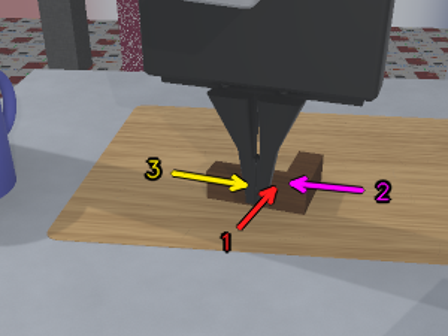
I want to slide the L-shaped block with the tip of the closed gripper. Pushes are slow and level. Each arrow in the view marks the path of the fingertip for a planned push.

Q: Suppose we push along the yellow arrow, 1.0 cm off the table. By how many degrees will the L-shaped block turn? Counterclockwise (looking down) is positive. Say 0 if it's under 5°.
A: 7
